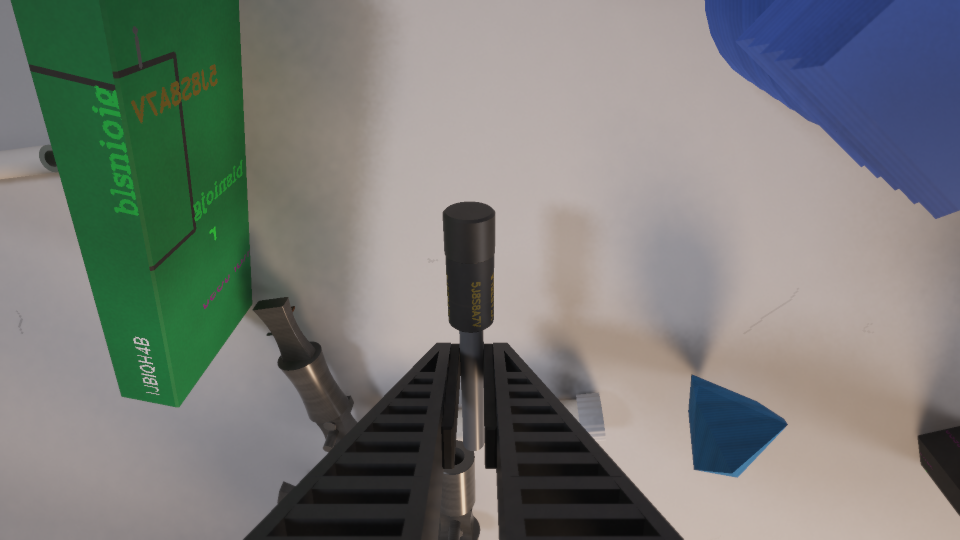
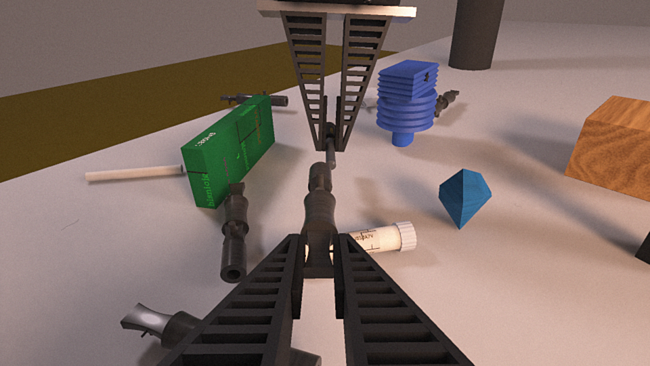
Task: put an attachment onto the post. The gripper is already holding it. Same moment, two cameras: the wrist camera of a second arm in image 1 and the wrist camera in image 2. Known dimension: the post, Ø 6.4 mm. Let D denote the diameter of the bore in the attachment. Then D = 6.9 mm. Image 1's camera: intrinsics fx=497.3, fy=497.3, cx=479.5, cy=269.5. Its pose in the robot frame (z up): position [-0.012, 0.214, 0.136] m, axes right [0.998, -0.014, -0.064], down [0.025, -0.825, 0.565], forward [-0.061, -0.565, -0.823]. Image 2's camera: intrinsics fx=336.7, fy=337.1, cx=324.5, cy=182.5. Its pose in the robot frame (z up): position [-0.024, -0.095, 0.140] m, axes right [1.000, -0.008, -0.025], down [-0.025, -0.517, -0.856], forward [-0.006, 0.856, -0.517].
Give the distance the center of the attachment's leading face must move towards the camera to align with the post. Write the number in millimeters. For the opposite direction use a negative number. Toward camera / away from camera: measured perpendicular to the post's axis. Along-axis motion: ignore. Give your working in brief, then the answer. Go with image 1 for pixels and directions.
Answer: Image 1: leading end at (453, 456), post at (473, 445)
Image 2: leading end at (320, 171), post at (331, 166)
Let g be the gap along the axis, d the offset away from image 1's camera, and s the offset to the right in image 1
s ≈ -6.3 mm
In image 1 it looks 2.9 mm out along the axis: 0.66 g - 0.75 d - 0.02 s = 2.9
In image 2 it looks 2.9 mm out along the axis: 0.4 g + 0.91 d + 0.14 s = 2.9
Solving: g = 6.0 mm, d = 1.5 mm
Answer: +1.5
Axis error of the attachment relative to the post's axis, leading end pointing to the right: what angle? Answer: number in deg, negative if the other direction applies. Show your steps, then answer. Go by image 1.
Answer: Leading end at (453, 456)
30 mm back along its center line: (456, 516)
If it were straight, that would be at (456, 516)
The difference has a component of 0.0 px to the left
At about 2.96 px/mm, that's 0.0 / 2.96 = 0.0 mm
Its rear end leans asin(0.0 / 30) = 0° that way
Answer: 0
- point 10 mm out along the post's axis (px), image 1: (474, 468)
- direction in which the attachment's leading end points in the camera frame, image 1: [-0.01, -0.87, -0.49]
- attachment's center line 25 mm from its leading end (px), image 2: (320, 191)
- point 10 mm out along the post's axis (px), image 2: (331, 173)
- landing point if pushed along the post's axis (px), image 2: (320, 167)
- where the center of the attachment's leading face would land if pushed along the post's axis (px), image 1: (452, 442)
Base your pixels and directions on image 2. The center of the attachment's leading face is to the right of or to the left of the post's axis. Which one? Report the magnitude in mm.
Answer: left, 6.4 mm
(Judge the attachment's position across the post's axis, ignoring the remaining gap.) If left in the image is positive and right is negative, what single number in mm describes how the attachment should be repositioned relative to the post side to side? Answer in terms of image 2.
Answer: -6.4 mm
